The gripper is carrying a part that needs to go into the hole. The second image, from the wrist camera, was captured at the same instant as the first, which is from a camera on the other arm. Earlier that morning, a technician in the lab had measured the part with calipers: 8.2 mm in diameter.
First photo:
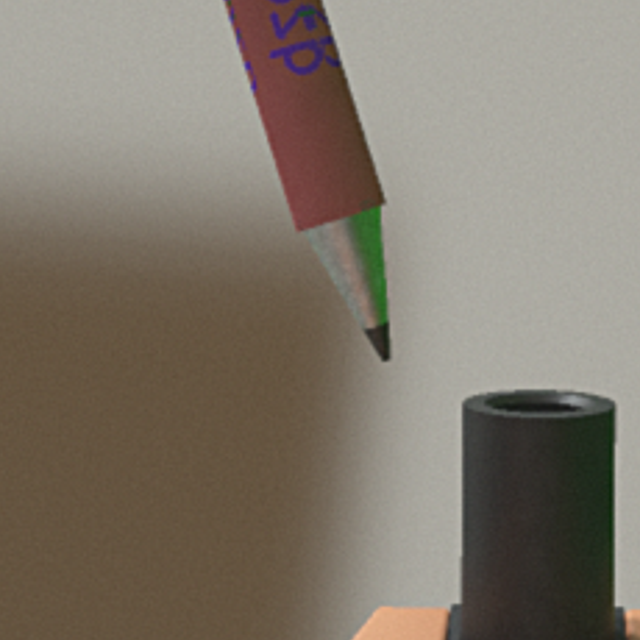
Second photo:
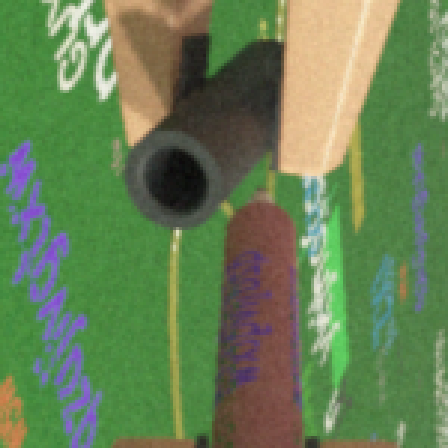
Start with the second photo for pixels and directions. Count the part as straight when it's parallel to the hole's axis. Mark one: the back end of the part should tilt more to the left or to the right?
left
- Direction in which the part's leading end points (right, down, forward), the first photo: [0.30, 0.95, -0.02]
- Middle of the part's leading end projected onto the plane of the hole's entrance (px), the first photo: (386, 406)
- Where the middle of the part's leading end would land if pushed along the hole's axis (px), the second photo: (270, 177)
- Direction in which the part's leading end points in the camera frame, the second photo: [0.00, -0.23, 0.97]
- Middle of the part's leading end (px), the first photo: (387, 360)
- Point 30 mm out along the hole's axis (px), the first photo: (541, 63)
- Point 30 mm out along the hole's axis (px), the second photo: (73, 281)
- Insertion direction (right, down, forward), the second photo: [0.31, -0.22, 0.93]
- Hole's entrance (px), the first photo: (539, 402)
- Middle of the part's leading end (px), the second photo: (260, 189)
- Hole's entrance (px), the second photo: (172, 180)

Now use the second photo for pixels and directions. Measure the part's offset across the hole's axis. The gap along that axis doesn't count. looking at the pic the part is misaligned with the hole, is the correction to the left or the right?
to the left

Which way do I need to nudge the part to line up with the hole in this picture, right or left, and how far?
Left, 13.3 mm
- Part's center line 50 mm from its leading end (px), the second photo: (257, 405)
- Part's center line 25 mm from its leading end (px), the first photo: (300, 86)

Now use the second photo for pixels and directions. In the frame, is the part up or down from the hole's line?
It's up from the line in the frame.

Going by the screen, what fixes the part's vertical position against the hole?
Bring it lower
